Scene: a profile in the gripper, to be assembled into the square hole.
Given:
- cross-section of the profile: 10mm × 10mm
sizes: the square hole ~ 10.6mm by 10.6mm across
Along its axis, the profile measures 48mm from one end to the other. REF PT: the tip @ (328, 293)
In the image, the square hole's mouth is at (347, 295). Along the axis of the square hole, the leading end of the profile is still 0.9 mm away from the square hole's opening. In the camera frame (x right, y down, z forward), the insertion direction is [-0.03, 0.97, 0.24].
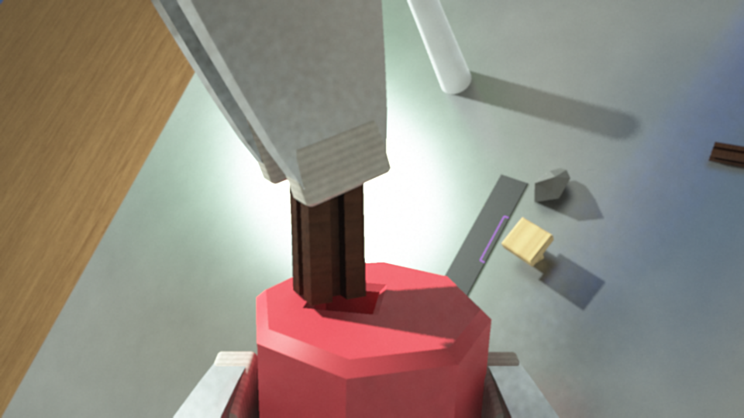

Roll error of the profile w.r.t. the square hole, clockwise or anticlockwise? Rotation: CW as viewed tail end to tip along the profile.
Anticlockwise
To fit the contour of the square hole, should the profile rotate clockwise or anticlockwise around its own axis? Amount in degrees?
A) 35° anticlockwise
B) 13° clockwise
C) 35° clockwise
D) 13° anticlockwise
C
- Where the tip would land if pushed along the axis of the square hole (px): (328, 297)
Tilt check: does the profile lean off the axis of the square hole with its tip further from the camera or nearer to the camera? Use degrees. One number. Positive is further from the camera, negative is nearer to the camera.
-7
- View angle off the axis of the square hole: 65°
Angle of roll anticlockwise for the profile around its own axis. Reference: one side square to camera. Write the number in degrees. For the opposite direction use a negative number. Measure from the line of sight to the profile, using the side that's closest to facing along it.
21
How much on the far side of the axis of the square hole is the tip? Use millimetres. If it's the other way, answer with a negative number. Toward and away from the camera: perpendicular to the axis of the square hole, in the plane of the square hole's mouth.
-0.9
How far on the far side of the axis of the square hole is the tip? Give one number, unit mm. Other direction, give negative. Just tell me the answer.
-0.9
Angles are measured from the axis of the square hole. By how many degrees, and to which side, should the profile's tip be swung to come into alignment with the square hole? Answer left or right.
2 degrees, left
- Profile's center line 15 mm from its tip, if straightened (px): (329, 211)
